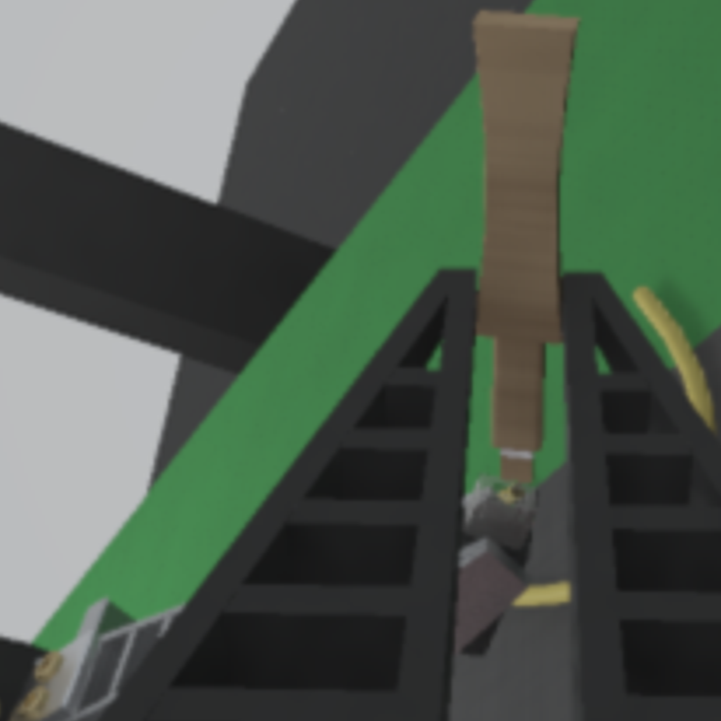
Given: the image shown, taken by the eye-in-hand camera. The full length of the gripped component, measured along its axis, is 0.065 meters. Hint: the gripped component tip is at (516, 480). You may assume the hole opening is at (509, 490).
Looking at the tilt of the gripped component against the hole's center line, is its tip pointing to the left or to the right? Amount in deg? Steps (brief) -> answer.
Tip at (516, 480)
50 mm back along its center line: (524, 141)
If it were straight, that would be at (650, 166)
The difference has a component of 126.0 px to the left
At about 8.52 px/mm, that's 126.0 / 8.52 = 14.8 mm
Its back end leans asin(14.8 / 50) = 17° that way, so its tip points to the right
So: 17 degrees right

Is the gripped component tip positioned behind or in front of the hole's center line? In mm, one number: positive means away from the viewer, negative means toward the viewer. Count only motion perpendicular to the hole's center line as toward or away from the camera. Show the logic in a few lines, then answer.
Tip at (516, 480), hole at (509, 490)
Gap along the axis ≈ 3.1 mm
Pushed straight in, it lands at (509, 496)
Its miss has a component of 5.4 px toward the viewer
Scale that way ≈ 4.52 px/mm
Offset = 5.4 / 4.52 = 1.2 mm
So: -1.2
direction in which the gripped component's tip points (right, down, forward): [-0.02, 0.86, 0.50]
